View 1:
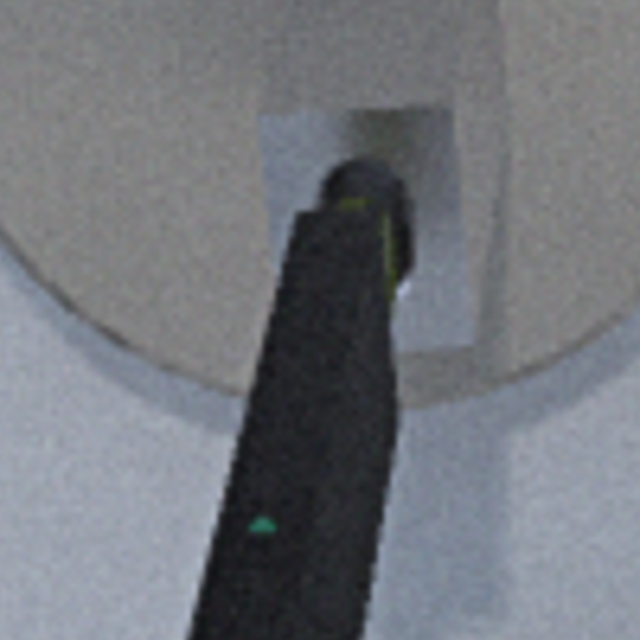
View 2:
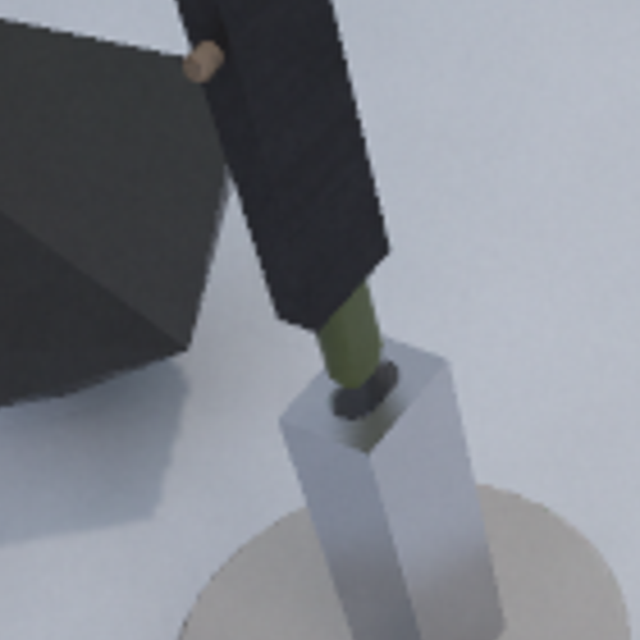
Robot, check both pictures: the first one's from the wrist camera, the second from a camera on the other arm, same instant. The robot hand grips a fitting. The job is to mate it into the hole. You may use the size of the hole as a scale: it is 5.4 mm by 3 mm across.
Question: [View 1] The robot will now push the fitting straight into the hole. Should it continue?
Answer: Yes. It's lined up and straight, so push it straight in.
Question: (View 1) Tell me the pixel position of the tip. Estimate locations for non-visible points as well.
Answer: (363, 246)
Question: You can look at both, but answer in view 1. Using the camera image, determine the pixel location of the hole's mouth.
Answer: (366, 232)
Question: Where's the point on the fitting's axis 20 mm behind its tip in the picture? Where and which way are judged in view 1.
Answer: (319, 457)
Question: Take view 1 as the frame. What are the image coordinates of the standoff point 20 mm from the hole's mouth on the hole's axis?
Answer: (323, 439)
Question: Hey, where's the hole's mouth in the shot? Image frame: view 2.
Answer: (363, 388)
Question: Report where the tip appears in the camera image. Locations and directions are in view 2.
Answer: (359, 371)
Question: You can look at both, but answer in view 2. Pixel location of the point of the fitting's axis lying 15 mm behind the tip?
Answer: (305, 177)
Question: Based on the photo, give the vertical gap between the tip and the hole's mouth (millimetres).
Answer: 1.5
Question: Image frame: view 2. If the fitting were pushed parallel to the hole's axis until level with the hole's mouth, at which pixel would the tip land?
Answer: (363, 388)
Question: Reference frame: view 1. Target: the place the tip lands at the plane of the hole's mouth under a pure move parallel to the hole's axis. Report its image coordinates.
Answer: (366, 232)
